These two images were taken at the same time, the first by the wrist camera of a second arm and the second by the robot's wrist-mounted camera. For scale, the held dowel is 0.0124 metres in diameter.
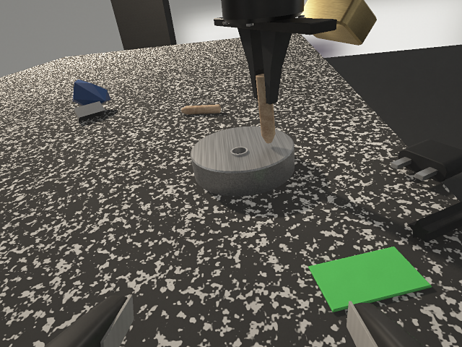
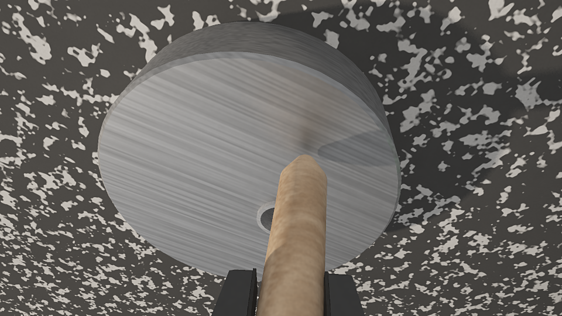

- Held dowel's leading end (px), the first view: [269, 142]
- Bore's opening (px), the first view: [239, 150]
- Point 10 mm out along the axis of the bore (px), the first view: [238, 140]
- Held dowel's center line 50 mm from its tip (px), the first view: [264, 86]
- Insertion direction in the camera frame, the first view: [0.11, 0.86, 0.50]
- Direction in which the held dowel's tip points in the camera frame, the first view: [0.14, 0.87, 0.47]
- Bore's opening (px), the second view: [279, 220]
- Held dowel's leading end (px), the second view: [305, 162]
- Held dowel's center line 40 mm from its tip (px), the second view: [292, 292]
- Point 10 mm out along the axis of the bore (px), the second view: [276, 245]
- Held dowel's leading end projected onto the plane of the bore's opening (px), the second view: [305, 157]
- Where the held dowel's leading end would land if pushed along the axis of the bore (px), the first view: [269, 144]

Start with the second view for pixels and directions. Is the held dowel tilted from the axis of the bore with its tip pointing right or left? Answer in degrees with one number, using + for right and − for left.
2

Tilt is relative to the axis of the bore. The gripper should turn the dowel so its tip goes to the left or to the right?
So the tip goes to the left.

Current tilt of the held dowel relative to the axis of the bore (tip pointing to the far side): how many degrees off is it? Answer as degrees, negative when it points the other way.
-1

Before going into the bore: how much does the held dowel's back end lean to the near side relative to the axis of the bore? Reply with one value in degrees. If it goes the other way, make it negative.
-1

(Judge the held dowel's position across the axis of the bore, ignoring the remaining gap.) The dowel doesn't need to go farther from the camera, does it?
Yes, it does.
